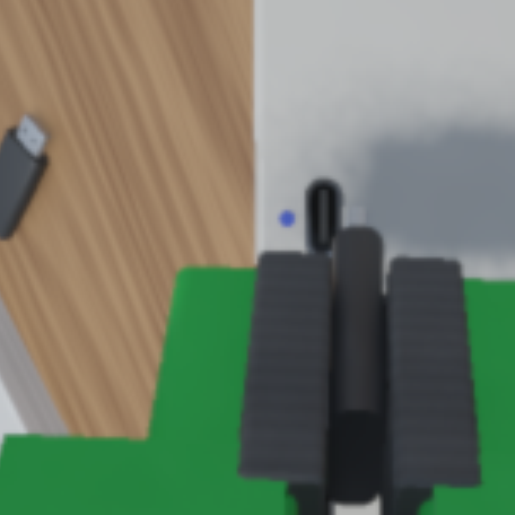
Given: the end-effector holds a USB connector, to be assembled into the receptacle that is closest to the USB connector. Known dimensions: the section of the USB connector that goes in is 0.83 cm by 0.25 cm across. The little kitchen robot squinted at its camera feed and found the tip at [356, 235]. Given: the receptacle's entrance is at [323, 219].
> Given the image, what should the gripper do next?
Tilt the USB connector's tail end 3° right and 13° to the near side, pivoting on its tip. Shift the USB connector 0.004 m left and 0.001 m to the far side. Then guide it straight in.
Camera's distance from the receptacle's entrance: 15.2 cm
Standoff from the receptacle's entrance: 0.009 m
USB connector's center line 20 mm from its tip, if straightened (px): [363, 311]
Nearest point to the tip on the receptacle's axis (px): [324, 247]
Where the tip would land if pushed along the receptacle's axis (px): [354, 208]
